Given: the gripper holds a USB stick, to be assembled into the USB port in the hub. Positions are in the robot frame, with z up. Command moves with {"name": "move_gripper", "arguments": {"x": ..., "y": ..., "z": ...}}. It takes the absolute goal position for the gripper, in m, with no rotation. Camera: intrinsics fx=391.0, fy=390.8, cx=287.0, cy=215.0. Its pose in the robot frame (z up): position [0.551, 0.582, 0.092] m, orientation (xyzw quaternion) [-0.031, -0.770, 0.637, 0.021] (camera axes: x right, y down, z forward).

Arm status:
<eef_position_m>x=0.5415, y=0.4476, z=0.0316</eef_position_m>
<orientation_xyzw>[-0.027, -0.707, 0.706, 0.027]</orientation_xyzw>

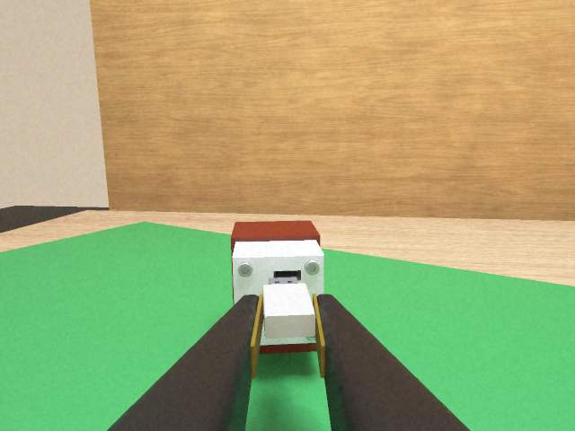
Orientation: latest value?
[-0.027, -0.707, 0.706, 0.027]
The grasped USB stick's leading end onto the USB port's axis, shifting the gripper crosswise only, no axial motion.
{"name": "move_gripper", "arguments": {"x": 0.5391, "y": 0.4476, "z": 0.0321}}
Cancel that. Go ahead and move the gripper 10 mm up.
{"name": "move_gripper", "arguments": {"x": 0.5415, "y": 0.4476, "z": 0.0416}}
